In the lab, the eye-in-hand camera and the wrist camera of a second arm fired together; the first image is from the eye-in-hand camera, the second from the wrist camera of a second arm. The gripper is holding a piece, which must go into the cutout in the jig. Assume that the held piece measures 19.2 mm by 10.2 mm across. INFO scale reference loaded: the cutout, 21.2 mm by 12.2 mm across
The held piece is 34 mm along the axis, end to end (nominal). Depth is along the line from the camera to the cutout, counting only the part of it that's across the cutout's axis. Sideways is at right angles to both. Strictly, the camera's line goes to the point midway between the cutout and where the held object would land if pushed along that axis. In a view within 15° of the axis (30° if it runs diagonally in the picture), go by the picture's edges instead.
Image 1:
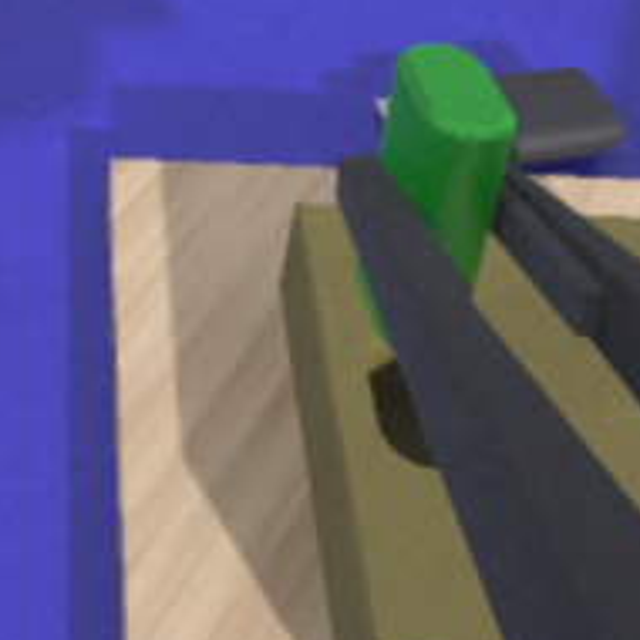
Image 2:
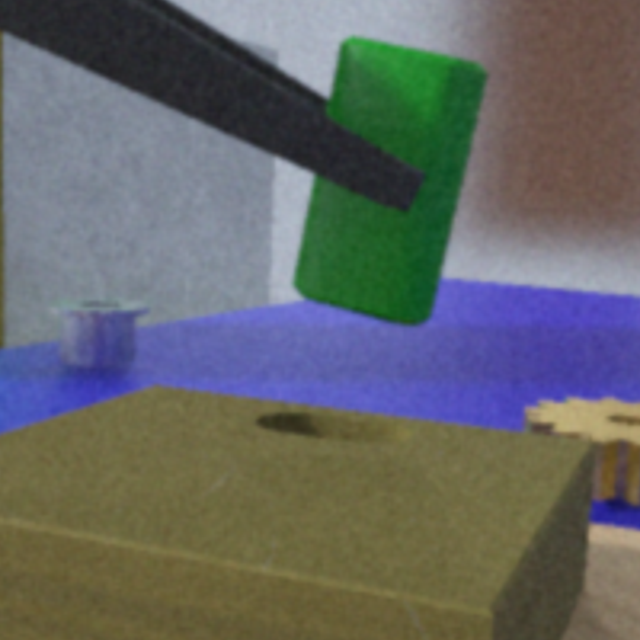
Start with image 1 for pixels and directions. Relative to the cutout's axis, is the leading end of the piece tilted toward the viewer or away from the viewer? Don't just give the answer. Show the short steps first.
Leading end at [405, 310]
30 mm back along its center line: [450, 108]
If it were straight, that would be at [456, 139]
The difference has a component of 30.8 px away from the viewer
At about 5.96 px/mm, that's 30.8 / 5.96 = 5.2 mm
Its tail end leans asin(5.2 / 30) = 10° that way, so its leading end points toward the viewer
=> toward
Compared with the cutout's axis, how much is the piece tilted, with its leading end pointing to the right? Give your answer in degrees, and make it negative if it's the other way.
+3
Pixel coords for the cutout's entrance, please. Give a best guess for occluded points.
[418, 394]
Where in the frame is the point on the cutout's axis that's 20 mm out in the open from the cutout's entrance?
[450, 296]
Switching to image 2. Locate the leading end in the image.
[359, 308]
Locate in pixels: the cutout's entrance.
[332, 427]
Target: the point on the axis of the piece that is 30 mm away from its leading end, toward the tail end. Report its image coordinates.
[409, 78]
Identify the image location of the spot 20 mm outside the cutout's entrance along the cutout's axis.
[339, 274]
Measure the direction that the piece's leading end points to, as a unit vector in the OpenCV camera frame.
[-0.21, 0.95, 0.22]
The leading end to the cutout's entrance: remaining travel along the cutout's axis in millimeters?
15.3 mm
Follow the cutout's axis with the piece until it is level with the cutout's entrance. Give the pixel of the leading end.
[354, 421]
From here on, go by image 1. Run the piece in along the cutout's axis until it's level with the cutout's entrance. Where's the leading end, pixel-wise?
[382, 383]
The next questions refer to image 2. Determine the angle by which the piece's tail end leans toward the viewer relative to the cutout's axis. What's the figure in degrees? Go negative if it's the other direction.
+5
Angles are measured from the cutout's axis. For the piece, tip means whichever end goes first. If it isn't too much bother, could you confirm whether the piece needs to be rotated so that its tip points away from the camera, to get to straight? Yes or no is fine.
No
